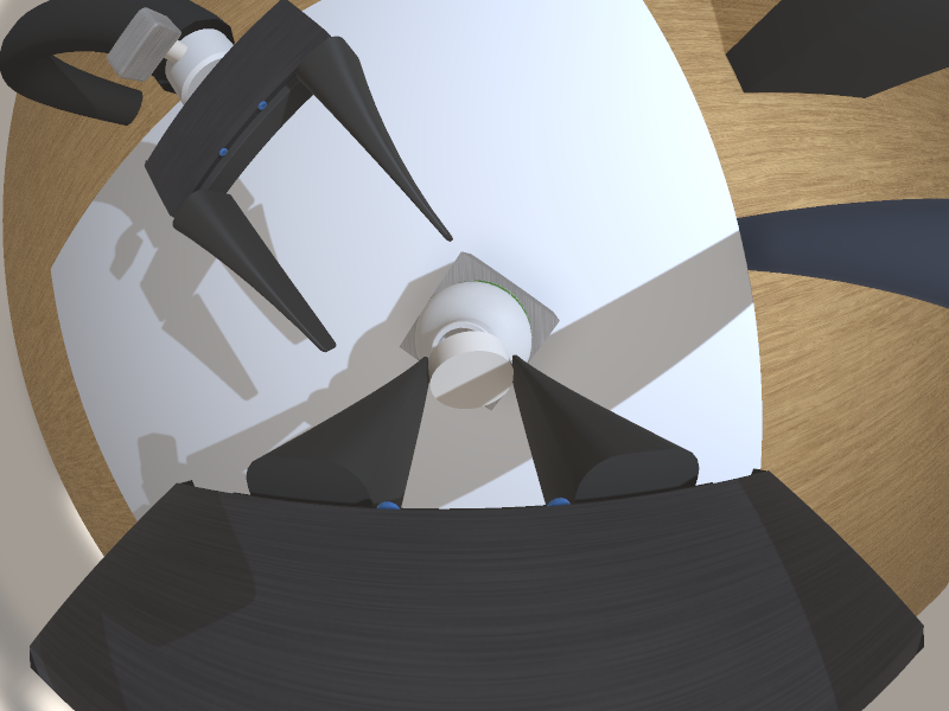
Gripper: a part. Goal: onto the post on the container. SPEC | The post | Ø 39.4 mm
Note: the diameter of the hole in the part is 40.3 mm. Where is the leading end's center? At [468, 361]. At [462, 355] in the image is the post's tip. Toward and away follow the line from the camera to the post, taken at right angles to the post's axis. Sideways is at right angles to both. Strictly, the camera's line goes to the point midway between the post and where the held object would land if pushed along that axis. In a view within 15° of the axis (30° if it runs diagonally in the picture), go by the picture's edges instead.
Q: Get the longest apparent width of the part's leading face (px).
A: 80 px

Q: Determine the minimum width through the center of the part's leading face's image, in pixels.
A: 57 px

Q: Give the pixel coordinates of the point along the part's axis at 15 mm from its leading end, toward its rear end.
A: [472, 382]

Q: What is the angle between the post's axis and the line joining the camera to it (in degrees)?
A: 16.4°

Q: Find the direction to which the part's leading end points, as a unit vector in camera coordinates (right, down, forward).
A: [-0.16, -0.68, 0.71]

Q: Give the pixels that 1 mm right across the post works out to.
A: 1.7

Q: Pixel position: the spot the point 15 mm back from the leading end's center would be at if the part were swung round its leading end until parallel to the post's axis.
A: [464, 369]

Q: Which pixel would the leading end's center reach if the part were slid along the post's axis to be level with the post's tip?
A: [471, 356]

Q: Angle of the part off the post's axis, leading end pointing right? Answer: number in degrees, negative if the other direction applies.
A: -28.4

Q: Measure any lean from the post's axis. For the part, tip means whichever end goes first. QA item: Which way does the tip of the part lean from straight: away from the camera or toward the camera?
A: The tip leans 19.3° toward the camera.

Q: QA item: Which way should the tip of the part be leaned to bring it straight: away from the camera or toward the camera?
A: The tip should be leaned 19.3° away from the camera.

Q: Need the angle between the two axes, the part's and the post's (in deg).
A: 33.9°
